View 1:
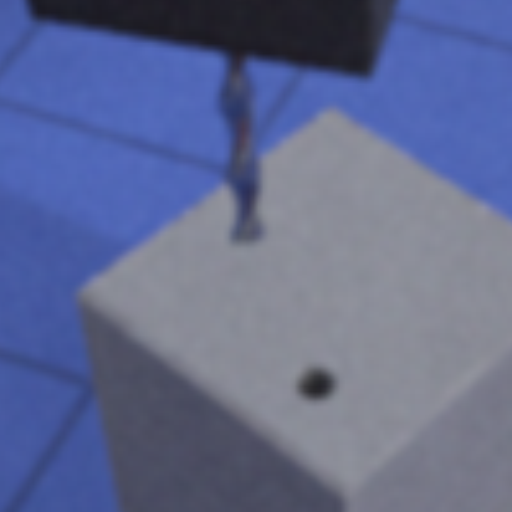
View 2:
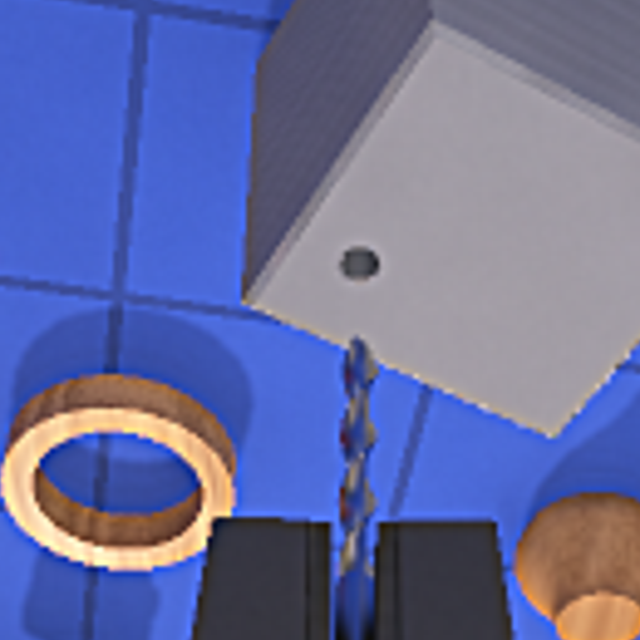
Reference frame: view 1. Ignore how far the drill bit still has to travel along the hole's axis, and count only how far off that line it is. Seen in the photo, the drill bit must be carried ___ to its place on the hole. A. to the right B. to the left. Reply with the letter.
A

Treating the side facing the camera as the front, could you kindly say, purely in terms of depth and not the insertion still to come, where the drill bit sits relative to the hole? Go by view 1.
Behind it

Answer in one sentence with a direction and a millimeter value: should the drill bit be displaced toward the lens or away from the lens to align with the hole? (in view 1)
It should be displaced 1.8 mm toward the lens.

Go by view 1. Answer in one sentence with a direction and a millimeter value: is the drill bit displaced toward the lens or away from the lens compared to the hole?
It is displaced 1.8 mm away from the lens.
